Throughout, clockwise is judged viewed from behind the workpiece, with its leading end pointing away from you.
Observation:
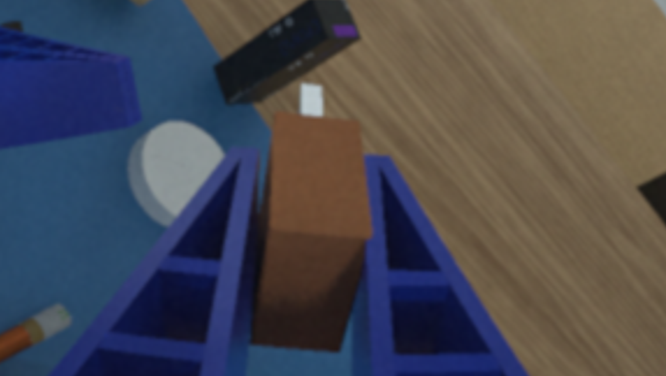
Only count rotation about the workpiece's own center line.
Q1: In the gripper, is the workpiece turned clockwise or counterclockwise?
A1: Clockwise
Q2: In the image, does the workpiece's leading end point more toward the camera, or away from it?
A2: Away
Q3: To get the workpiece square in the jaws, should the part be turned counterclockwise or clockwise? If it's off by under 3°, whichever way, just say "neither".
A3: Counterclockwise
